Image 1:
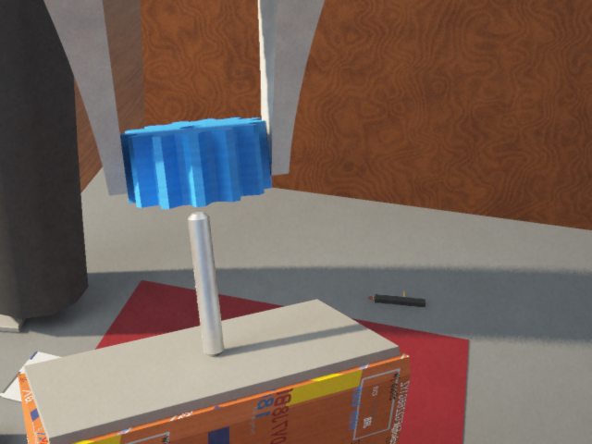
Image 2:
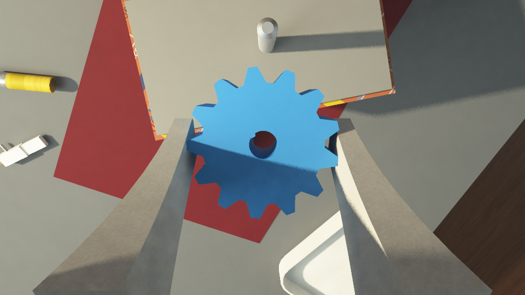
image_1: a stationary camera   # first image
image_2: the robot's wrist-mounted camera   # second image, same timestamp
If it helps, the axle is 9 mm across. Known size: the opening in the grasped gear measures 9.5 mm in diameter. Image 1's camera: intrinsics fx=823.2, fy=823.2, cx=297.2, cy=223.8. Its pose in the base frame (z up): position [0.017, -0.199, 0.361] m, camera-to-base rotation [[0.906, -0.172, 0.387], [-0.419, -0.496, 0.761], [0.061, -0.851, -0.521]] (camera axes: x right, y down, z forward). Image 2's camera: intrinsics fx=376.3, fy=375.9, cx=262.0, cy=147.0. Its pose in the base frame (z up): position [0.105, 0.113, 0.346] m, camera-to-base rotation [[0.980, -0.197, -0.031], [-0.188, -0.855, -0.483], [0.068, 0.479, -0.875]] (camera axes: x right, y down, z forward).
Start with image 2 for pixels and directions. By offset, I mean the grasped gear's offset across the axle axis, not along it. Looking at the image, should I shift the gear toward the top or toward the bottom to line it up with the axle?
Shift it toward the top of the image.

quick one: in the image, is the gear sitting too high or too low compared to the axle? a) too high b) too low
b

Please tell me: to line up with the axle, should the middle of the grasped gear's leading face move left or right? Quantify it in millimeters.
1.9 mm right

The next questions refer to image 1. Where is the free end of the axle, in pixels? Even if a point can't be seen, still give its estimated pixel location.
(197, 213)

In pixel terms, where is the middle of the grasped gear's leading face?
(200, 193)

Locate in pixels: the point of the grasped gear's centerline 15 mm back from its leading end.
(196, 151)

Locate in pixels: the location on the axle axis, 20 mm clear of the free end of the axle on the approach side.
(192, 165)

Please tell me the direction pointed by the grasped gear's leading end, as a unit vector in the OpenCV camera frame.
[0.09, 0.97, 0.22]

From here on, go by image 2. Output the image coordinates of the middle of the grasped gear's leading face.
(263, 136)

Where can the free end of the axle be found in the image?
(267, 27)

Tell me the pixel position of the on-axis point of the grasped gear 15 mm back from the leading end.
(263, 141)

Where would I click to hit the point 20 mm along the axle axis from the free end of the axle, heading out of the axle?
(268, 18)

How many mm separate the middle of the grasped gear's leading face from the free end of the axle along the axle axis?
15.8 mm

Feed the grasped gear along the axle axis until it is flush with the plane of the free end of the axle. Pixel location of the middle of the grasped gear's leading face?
(263, 131)

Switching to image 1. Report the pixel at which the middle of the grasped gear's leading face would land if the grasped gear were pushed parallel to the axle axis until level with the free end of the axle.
(205, 235)
